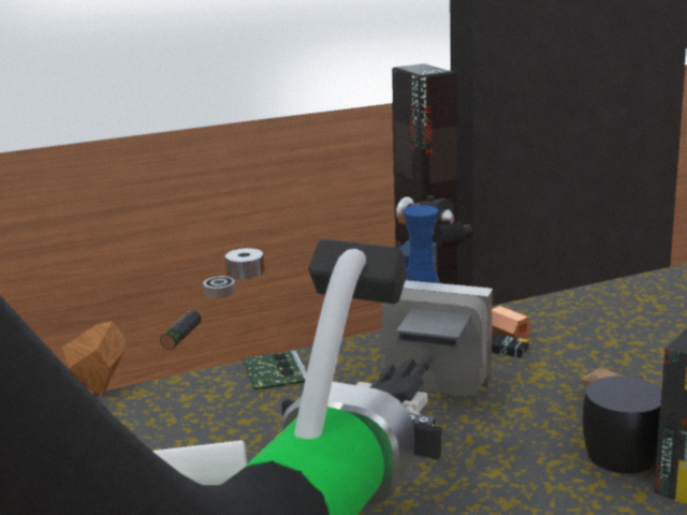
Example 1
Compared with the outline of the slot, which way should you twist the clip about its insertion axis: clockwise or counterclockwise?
Twist it clockwise.
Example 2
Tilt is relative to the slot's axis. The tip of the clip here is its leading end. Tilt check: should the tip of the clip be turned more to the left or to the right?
left
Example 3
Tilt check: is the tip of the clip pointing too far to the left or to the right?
right
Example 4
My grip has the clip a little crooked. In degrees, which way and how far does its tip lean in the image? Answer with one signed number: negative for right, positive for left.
-6°
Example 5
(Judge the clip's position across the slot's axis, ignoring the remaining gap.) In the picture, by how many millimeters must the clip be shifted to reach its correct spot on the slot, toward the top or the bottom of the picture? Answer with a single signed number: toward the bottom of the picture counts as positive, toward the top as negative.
-6.7 mm
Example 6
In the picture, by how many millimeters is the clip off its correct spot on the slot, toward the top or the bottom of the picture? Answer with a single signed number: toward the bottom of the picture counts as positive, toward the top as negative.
+6.7 mm
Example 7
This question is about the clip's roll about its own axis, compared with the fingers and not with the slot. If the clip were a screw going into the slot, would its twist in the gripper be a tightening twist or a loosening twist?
It would be a loosening twist of 26 degrees.
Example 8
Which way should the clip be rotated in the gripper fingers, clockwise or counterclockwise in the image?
Clockwise
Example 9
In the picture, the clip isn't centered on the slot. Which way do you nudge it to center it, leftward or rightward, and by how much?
Rightward, 4.9 mm
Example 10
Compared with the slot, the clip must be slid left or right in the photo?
Right
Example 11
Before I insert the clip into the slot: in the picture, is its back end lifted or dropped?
Dropped
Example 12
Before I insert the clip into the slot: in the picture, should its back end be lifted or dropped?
Lifted
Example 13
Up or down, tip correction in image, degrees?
Down 9°
